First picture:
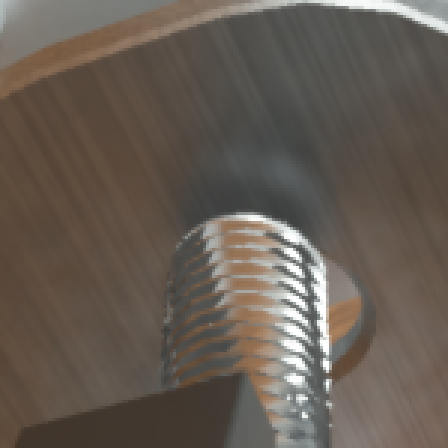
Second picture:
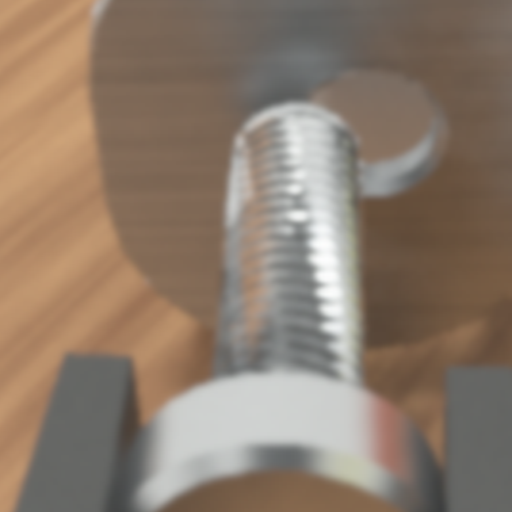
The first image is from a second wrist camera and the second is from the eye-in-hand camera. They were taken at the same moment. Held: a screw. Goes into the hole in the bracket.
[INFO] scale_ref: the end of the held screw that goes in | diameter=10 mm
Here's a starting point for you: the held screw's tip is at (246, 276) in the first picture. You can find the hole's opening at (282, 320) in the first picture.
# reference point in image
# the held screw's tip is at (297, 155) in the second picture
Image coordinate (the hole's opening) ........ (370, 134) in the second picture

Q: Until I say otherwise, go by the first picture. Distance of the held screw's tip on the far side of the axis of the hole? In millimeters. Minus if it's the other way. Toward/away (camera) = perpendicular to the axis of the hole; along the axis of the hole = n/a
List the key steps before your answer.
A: The first picture: tip at (246, 276), hole at (282, 320)
The second picture: tip at (297, 155), hole at (370, 134)
Let g be the gap along the axis, d the offset away from the first picture's camera, and s the offset to the right in the first picture
s ≈ -2.5 mm
In the first picture it looks -2.5 mm out along the axis: 0.59 g + 0.81 d + 0.01 s = -2.5
In the second picture it looks -5.6 mm across the axis (right is positive): 0.9 d + 0.44 s = -5.6
Solving: g = 2.7 mm, d = -5.0 mm
So: -5.0

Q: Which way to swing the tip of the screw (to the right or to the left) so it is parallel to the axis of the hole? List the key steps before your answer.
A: Tip at (246, 276)
10 mm back along its center line: (244, 372)
If it were straight, that would be at (237, 374)
The difference has a component of 6.5 px to the right
At about 17.22 px/mm, that's 6.5 / 17.22 = 0.4 mm
Its rear end leans asin(0.4 / 10) = 2° that way, so its tip points to the left
So: right

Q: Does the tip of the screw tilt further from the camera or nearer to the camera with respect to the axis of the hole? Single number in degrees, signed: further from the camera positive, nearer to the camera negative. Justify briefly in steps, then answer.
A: If it were straight, the screw would be seen about 35° from end-on
It's seen about 34° from end-on
Its rear end leans 35 - 34 = 1° nearer to the camera, so its tip points further from the camera
So: 1
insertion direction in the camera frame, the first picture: [-0.04, -0.61, 0.79]
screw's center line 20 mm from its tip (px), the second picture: (290, 323)
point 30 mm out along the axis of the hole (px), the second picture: (375, 410)
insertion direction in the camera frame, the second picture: [-0.07, -0.56, 0.83]
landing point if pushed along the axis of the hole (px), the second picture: (298, 135)
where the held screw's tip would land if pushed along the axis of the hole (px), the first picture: (248, 253)

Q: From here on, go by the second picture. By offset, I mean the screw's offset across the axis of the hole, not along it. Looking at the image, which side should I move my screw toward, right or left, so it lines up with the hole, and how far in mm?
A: Right, 5.6 mm

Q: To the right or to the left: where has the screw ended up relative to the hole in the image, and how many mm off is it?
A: To the left, 5.6 mm
